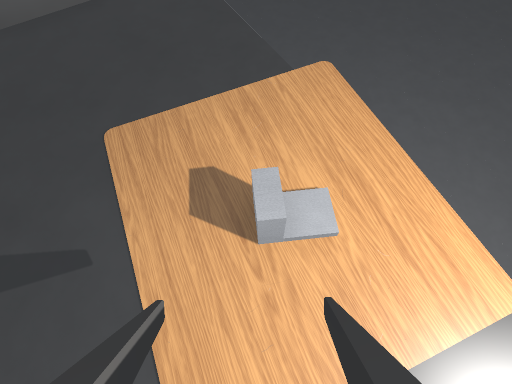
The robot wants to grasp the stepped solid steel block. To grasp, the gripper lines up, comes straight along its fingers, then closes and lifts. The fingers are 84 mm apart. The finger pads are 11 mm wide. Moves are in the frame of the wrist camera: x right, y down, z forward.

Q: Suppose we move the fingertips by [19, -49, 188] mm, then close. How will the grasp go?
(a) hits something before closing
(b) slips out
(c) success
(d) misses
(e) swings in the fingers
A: c

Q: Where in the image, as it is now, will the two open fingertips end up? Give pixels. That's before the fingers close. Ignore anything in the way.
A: [230, 202] and [303, 201]

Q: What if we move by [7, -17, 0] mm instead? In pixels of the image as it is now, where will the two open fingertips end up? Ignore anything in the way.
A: [177, 276] and [337, 273]

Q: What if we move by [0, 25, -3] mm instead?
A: [162, 360] and [325, 357]
